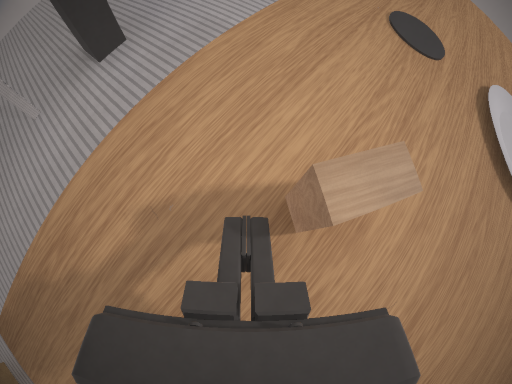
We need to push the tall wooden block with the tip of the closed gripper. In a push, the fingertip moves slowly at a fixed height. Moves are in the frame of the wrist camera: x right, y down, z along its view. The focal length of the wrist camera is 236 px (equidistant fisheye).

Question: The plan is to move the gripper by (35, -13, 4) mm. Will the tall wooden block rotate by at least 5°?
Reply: No

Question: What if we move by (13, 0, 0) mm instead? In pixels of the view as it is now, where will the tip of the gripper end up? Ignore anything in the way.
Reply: (269, 224)

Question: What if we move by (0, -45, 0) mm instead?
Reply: (246, 146)

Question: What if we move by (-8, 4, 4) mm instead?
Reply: (233, 229)
